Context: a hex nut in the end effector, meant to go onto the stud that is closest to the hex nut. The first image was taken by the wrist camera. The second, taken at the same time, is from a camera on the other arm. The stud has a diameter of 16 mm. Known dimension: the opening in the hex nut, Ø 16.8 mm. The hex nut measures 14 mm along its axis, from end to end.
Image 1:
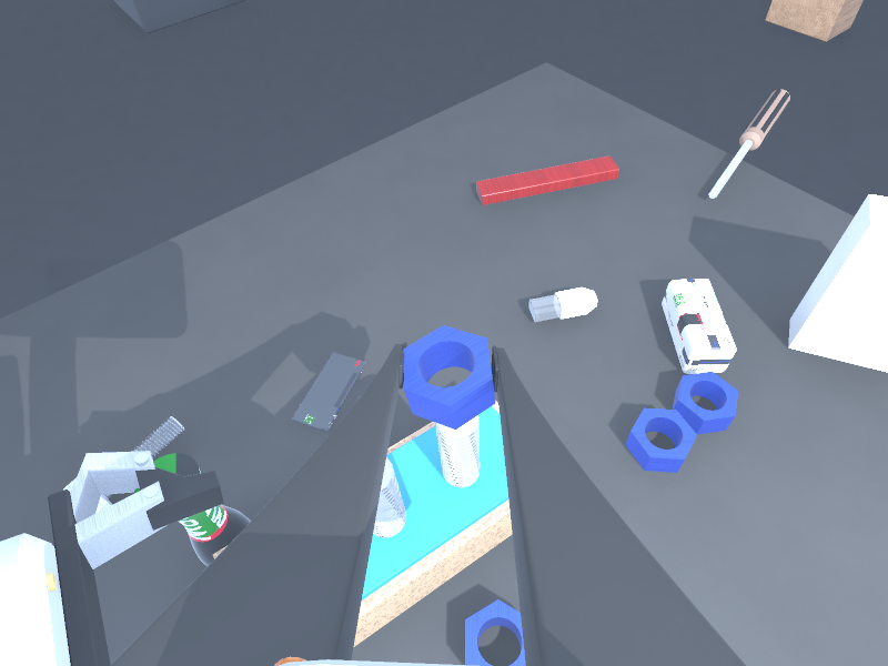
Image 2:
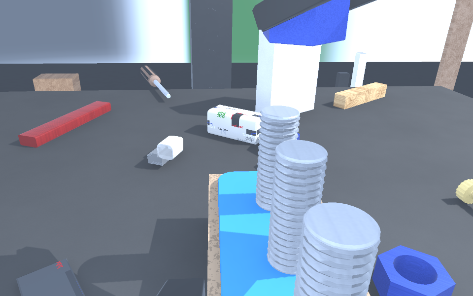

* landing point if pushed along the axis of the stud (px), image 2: (294, 114)
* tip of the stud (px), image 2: (280, 111)

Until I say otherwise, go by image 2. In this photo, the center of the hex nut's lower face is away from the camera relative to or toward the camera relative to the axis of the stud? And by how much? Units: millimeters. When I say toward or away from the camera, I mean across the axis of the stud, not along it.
toward, 2.4 mm

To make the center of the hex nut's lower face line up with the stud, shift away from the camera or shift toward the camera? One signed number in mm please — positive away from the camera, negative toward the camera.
+2.4
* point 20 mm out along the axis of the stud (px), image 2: (284, 59)
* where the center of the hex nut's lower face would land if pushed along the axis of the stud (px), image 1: (456, 433)
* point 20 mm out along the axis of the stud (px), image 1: (454, 387)
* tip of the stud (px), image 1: (456, 418)
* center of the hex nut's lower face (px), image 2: (302, 37)

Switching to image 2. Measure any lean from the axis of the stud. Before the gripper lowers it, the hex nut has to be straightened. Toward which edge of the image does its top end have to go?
Right
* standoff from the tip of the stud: 28.4 mm
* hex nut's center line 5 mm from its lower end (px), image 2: (303, 22)
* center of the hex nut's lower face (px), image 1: (452, 388)

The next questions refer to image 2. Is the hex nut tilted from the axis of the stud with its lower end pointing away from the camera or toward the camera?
away

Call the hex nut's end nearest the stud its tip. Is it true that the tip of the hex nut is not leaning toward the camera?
Yes
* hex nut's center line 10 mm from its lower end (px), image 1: (448, 370)

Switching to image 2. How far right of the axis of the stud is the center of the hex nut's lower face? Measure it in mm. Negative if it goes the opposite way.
+5.6

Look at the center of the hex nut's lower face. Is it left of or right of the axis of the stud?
right
